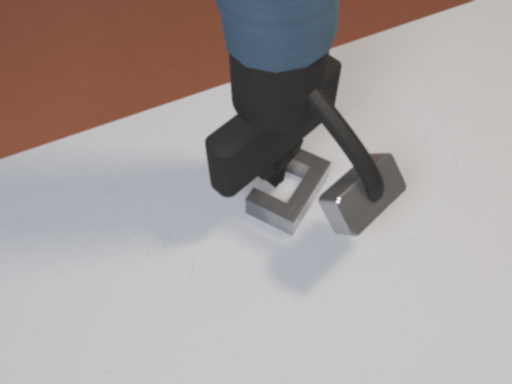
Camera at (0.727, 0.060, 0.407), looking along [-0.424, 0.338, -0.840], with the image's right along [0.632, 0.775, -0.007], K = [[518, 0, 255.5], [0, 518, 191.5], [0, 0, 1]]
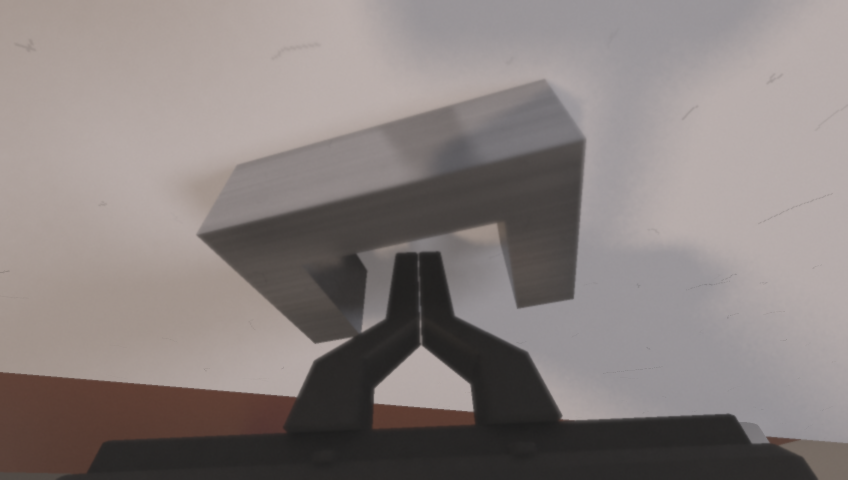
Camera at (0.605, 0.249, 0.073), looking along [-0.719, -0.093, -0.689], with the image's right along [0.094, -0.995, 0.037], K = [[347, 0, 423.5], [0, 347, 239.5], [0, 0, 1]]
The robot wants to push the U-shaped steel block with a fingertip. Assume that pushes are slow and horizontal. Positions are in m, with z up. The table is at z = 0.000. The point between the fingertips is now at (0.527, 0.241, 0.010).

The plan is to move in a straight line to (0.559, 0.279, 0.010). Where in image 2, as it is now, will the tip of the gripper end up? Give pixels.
(252, 169)

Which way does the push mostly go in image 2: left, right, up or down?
left

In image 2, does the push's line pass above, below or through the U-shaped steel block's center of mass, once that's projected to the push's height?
Below it

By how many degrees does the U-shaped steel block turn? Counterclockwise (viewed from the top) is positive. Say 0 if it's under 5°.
-25
